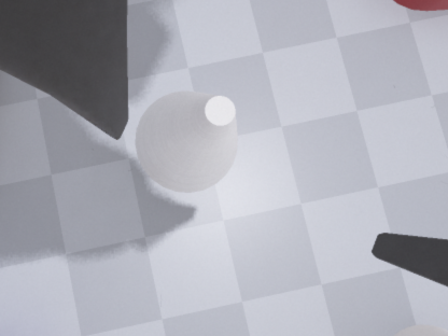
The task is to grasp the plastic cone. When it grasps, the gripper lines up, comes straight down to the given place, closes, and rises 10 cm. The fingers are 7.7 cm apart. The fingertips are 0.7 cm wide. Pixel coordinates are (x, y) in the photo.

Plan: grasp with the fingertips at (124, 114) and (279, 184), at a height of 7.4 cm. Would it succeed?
No
